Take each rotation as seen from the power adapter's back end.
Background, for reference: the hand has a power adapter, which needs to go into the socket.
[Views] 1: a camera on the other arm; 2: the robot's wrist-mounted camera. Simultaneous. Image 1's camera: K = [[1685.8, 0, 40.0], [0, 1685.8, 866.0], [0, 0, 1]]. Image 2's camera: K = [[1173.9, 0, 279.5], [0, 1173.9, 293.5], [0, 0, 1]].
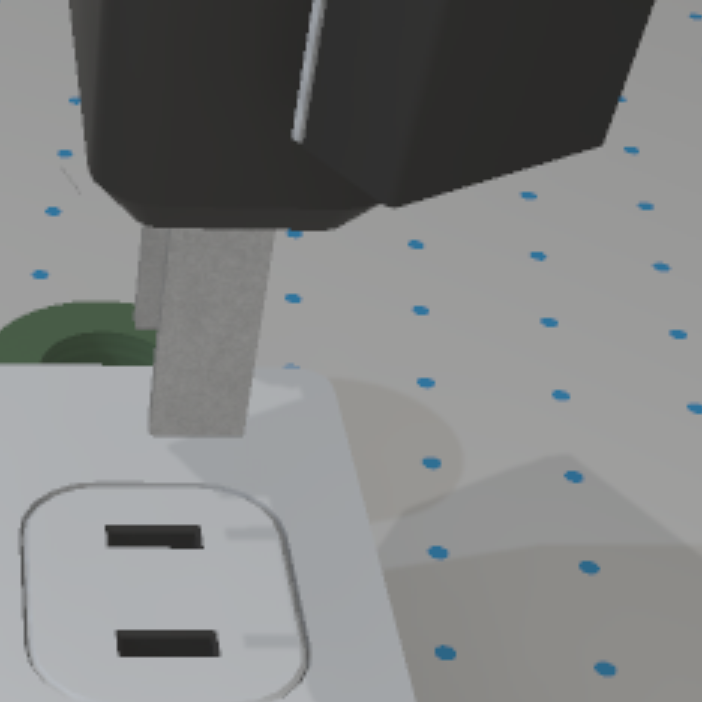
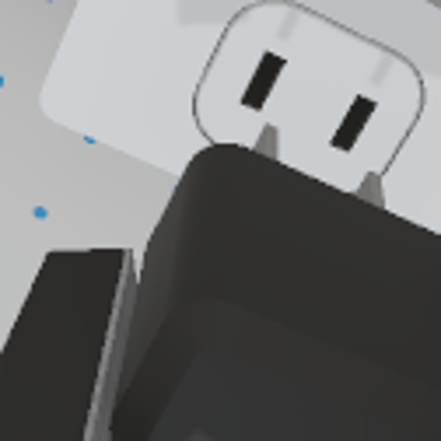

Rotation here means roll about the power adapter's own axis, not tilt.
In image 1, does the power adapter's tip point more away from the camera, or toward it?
Away
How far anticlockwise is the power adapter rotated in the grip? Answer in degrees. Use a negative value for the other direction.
-29
